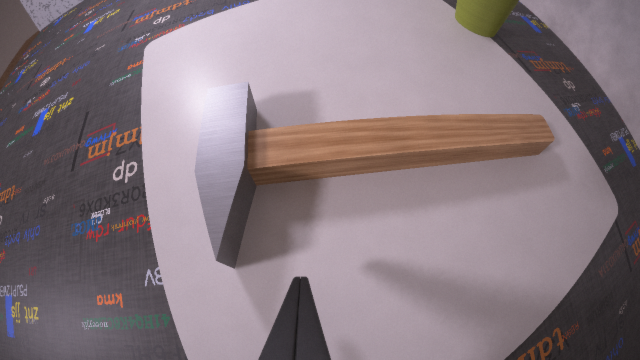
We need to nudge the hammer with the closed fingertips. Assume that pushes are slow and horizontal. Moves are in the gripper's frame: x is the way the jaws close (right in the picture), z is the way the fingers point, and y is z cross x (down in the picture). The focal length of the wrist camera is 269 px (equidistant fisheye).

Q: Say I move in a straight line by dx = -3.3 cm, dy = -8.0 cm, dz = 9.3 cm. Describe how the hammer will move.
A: It slides along with almost no turn.

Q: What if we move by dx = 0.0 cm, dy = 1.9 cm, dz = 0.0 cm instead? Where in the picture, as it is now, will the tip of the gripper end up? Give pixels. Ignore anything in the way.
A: (303, 306)
